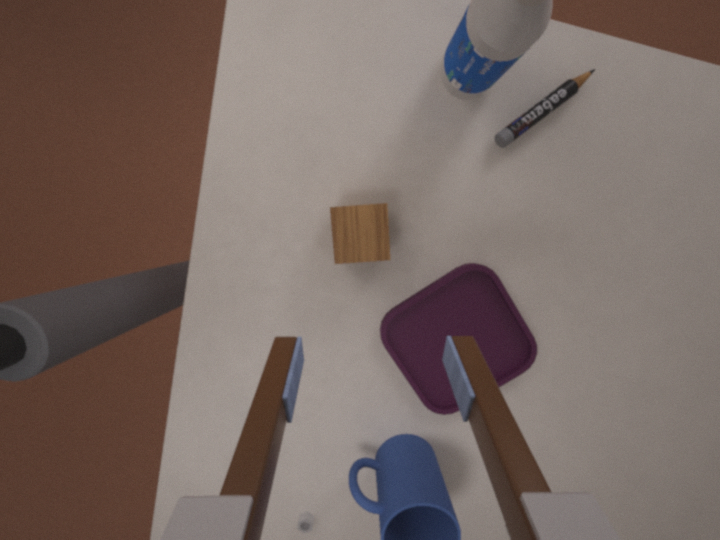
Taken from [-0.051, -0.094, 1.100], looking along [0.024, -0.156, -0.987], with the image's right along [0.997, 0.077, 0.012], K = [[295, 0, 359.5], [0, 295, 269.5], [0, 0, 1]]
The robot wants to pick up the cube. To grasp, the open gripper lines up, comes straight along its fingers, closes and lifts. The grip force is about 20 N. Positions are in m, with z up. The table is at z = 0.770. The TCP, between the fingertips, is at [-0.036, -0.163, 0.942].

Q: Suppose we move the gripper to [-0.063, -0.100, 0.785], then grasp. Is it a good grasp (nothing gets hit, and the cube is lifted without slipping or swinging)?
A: No.

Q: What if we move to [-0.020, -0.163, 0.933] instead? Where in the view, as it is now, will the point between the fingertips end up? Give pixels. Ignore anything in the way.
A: [399, 343]

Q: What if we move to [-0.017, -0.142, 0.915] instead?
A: [403, 301]
